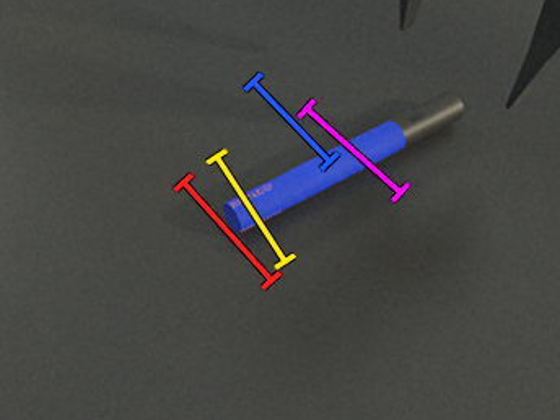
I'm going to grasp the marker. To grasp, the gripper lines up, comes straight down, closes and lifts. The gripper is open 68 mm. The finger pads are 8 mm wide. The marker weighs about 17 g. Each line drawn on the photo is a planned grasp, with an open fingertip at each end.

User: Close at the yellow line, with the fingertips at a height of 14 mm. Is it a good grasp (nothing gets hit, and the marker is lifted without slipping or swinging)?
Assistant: No.
